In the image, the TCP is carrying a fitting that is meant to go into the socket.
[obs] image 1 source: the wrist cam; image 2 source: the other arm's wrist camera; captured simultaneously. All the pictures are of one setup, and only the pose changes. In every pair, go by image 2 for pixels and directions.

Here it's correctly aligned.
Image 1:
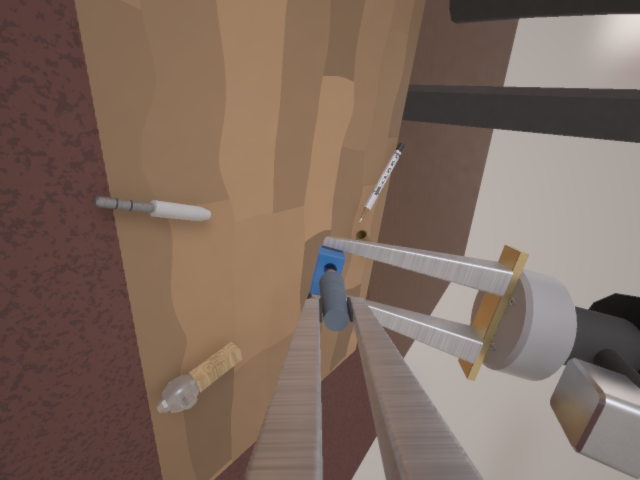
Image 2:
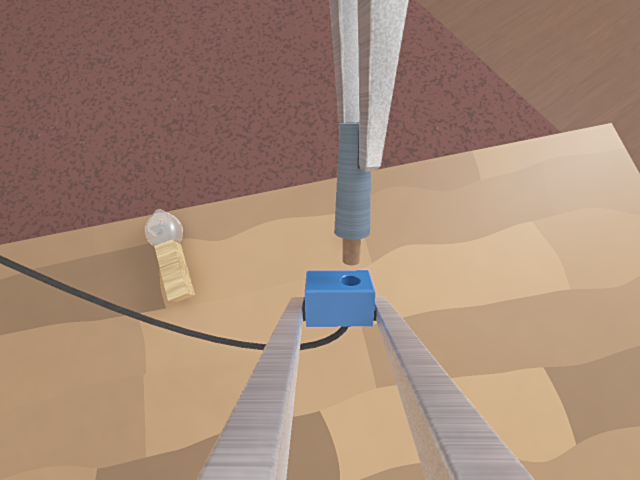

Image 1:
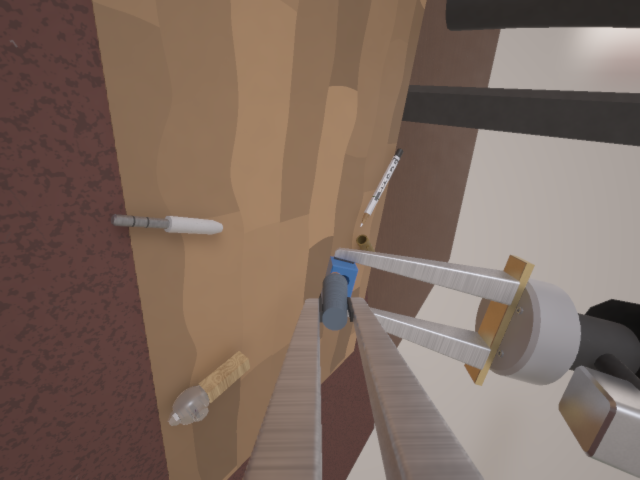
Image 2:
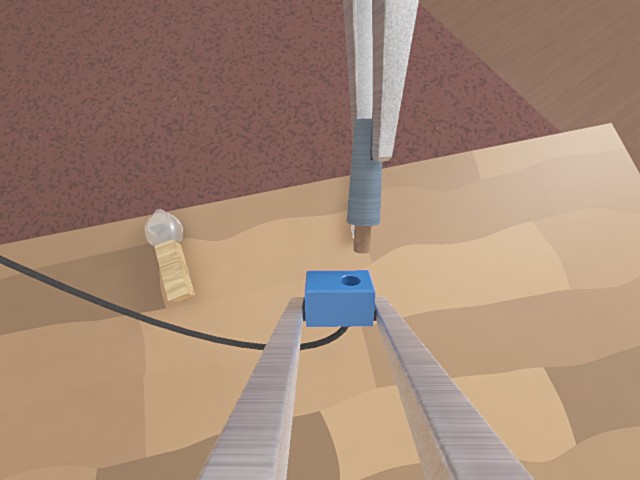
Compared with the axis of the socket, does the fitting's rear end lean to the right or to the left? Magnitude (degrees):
Right, 1°

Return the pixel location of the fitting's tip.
[361, 250]

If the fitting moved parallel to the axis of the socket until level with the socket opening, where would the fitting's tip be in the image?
[360, 271]

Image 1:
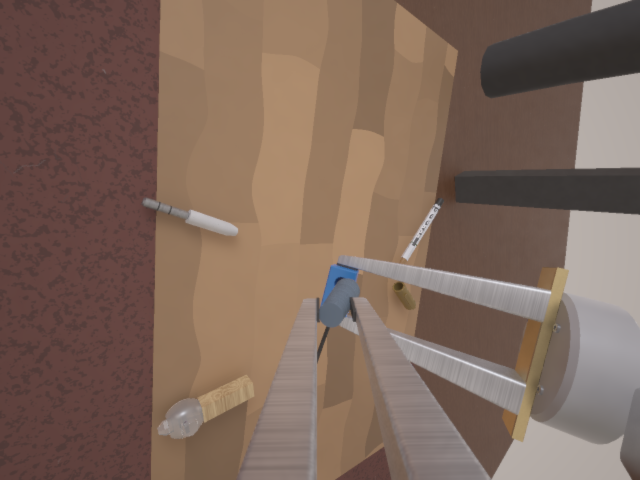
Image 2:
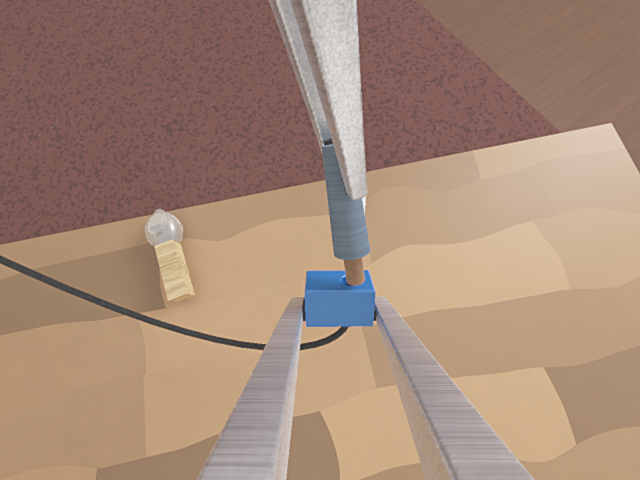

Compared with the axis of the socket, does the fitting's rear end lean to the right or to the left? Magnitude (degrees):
Left, 9°

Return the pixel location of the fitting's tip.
[355, 281]

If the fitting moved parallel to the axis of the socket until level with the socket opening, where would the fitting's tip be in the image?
[355, 288]

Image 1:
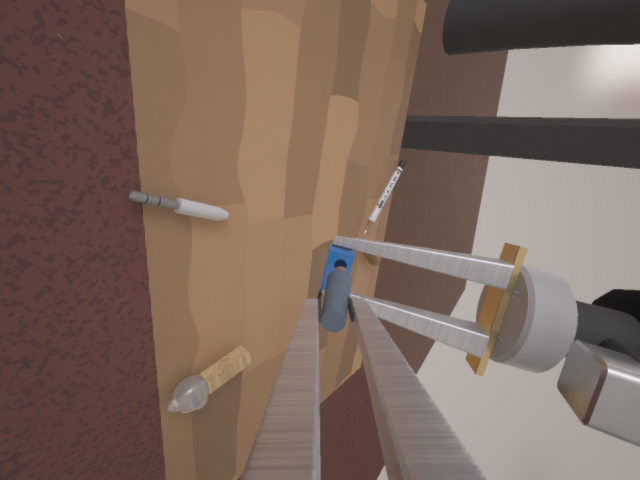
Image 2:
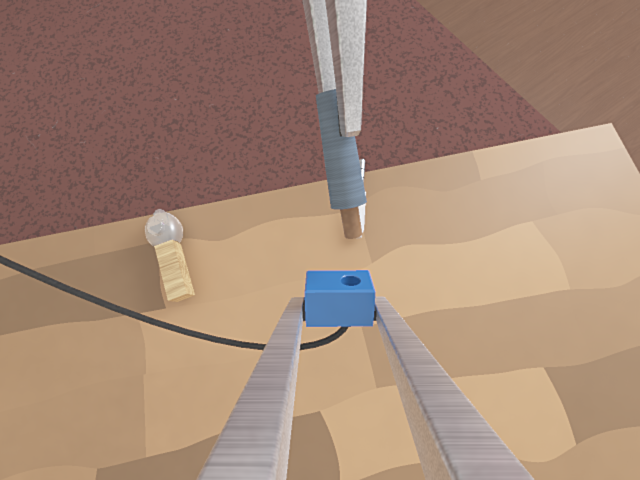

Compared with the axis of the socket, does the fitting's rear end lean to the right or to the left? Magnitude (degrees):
Left, 10°

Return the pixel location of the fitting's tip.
[353, 235]

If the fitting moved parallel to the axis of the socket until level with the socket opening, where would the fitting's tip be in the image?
[352, 278]
